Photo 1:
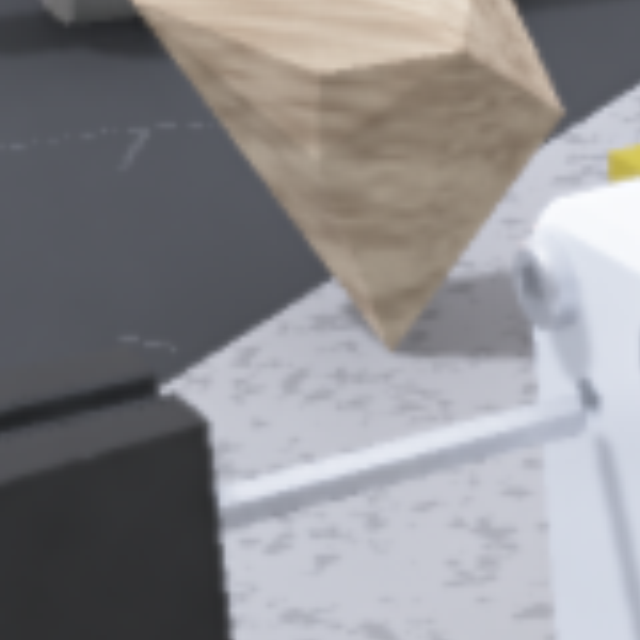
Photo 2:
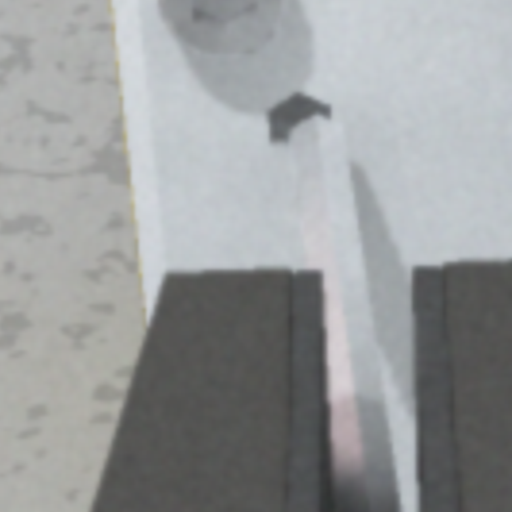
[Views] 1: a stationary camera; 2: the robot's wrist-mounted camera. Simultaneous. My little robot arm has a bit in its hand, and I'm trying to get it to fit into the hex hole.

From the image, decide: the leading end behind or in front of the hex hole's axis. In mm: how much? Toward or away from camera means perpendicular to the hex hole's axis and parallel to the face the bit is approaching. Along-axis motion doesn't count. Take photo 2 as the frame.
behind, 0.3 mm
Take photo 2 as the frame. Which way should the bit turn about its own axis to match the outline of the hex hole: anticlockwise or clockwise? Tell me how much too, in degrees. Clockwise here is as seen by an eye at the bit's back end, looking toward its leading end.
0 deg
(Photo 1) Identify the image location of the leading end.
[578, 413]
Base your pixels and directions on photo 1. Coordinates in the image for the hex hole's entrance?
[588, 401]
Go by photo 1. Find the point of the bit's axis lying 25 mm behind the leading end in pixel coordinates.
[237, 505]
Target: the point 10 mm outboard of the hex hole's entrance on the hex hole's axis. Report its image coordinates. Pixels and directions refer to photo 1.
[456, 437]
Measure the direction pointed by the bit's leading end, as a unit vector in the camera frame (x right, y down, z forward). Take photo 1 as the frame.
[0.84, -0.20, 0.51]
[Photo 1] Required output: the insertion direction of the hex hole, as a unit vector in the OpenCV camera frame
[0.84, -0.20, 0.51]
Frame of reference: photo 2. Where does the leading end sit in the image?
[317, 140]
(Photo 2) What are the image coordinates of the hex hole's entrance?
[300, 124]
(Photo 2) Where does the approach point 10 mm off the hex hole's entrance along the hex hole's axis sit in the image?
[312, 222]
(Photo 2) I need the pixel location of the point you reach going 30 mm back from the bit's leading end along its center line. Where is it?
[364, 487]
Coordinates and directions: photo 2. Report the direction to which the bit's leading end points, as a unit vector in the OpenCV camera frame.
[-0.06, -0.63, 0.77]
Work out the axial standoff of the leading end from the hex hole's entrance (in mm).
1.3 mm
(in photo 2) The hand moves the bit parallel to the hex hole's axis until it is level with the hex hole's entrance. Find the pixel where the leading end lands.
[315, 128]
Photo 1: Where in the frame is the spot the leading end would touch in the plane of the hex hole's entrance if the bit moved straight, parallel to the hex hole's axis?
[594, 408]
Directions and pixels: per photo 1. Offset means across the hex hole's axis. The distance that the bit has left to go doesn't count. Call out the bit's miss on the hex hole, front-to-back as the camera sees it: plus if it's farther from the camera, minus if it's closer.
-0.6 mm
